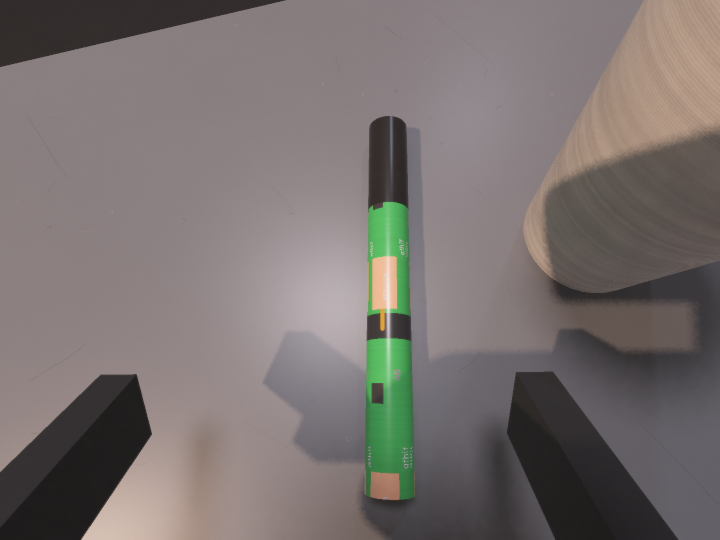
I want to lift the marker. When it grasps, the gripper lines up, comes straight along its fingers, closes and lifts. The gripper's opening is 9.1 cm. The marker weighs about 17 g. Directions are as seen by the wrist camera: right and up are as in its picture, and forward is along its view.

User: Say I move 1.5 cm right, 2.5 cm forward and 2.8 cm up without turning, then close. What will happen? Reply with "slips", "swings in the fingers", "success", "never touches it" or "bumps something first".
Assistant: never touches it
